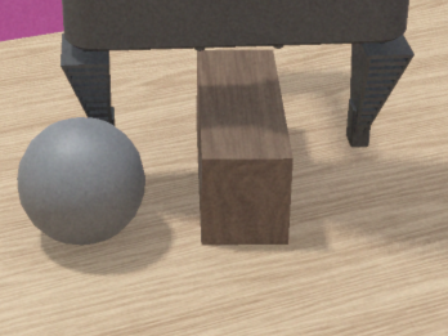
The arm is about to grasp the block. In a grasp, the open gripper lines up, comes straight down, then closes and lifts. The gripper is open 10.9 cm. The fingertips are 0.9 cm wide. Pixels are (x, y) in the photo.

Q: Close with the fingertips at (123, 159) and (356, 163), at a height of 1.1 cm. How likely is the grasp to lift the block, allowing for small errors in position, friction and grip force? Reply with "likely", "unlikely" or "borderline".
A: likely
